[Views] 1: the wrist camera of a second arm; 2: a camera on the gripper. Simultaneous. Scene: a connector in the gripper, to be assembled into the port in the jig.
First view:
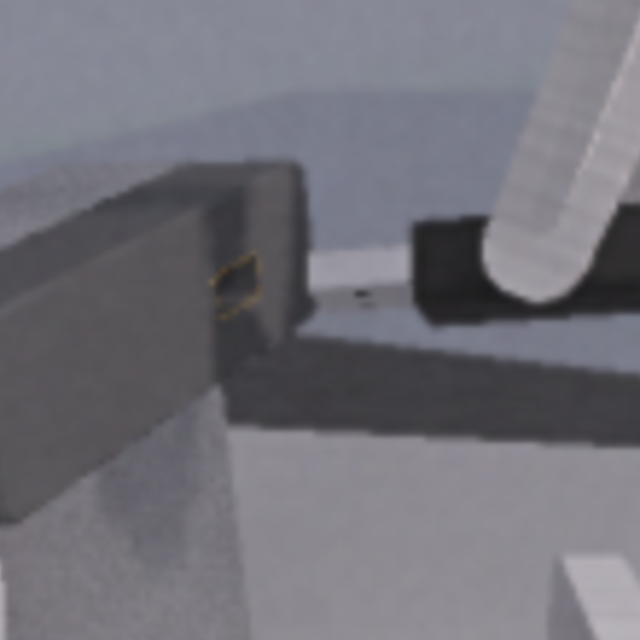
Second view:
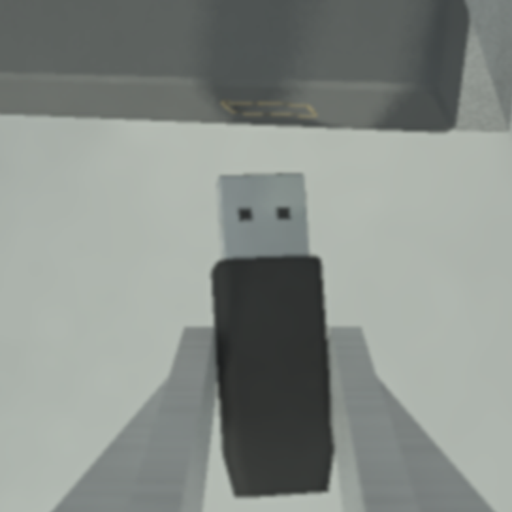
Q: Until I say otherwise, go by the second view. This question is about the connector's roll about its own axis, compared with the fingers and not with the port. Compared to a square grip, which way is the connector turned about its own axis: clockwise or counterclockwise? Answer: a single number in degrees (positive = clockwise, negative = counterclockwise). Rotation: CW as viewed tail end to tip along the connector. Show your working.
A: Across its tip, its midline runs from [216, 179] to [301, 176]
Square in the fingers, that would run from [216, 180] to [302, 174]
So it's rolled about 8° clockwise
Answer: 8
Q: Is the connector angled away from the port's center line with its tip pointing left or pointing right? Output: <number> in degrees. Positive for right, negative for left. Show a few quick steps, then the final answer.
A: Tip at [259, 177]
30 mm back along its center line: [273, 391]
If it were straight, that would be at [231, 390]
The difference has a component of 42.3 px right
At about 7.24 px/mm, that's 42.3 / 7.24 = 5.8 mm
Its tail end leans asin(5.8 / 30) = 11° that way, so its tip points left
Answer: -11
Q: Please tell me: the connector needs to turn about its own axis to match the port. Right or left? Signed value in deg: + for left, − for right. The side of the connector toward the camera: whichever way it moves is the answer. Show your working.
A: Across its tip, its midline runs from [216, 179] to [301, 176]
Matched to the port, that would run from [219, 184] to [300, 171]
So it's rolled about 26° right
Answer: 26
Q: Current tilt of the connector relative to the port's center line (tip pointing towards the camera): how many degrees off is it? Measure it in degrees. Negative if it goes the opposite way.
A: -4
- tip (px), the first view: [315, 283]
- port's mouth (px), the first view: [237, 286]
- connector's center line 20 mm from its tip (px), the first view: [490, 270]
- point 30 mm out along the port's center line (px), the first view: [485, 279]
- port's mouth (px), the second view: [268, 108]
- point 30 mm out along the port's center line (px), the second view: [240, 321]
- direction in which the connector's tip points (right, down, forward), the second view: [-0.06, -0.99, 0.09]
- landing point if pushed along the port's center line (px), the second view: [268, 108]
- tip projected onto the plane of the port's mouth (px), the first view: [237, 285]
